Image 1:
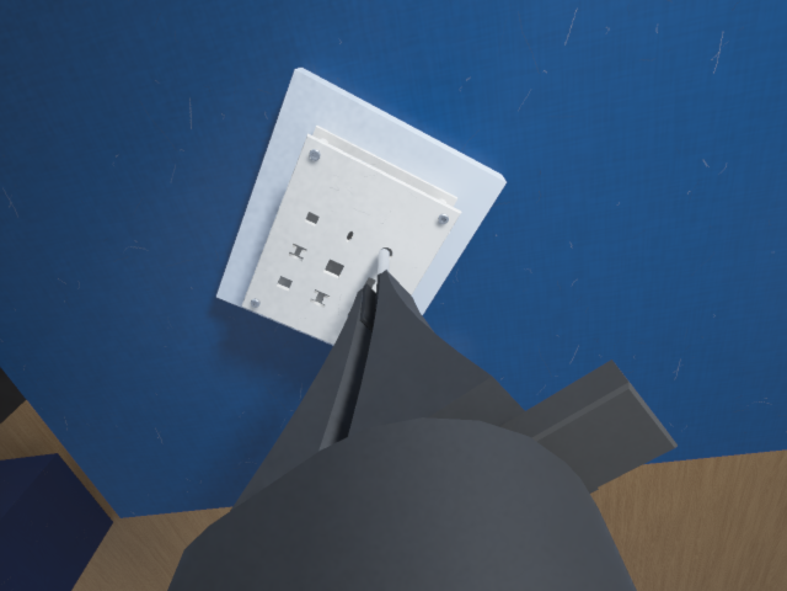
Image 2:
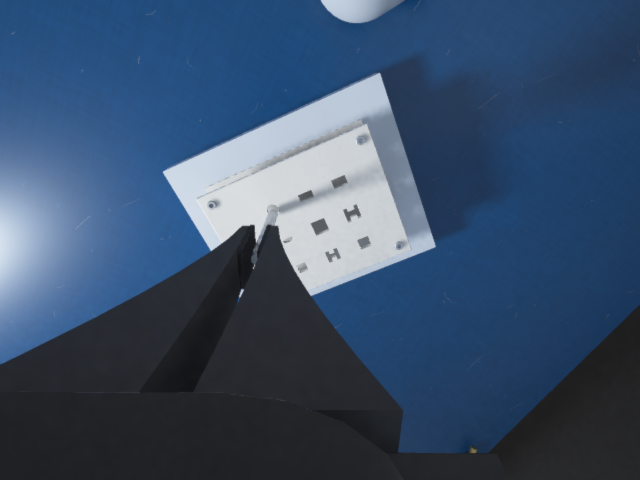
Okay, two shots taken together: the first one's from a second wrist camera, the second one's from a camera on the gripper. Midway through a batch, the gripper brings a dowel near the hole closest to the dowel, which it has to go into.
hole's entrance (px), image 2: (273, 210)
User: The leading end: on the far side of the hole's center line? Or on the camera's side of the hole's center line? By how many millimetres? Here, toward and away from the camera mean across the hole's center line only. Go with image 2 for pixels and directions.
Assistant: far side, 1 mm
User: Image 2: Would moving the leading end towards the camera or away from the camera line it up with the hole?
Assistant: towards
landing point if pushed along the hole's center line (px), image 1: (384, 251)
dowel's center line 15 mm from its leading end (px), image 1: (383, 268)
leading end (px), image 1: (383, 253)
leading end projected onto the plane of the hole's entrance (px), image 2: (273, 212)
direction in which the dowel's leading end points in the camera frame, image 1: [-0.01, -0.46, 0.89]
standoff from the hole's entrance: 2 mm
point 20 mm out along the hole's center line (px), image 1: (383, 274)
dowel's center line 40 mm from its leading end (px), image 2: (260, 249)
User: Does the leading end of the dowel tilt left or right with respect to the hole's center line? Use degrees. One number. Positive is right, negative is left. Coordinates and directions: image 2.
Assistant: +3
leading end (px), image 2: (273, 213)
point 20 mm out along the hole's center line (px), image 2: (270, 225)
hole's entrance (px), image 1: (386, 253)
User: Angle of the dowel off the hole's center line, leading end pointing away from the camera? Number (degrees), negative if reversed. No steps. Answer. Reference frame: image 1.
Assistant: +2
